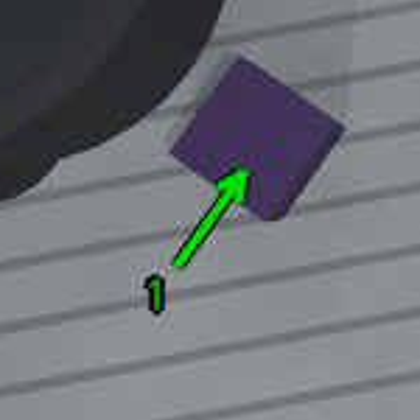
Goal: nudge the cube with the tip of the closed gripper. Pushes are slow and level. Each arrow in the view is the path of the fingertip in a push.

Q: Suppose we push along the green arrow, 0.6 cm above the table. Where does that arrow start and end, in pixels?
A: From (178, 264) to (242, 174)

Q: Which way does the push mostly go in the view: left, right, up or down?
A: up

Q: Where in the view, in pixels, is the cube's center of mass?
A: (261, 140)

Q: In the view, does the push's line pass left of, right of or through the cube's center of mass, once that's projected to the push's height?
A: Through it

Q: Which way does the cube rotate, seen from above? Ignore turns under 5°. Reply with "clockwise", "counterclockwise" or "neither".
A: neither
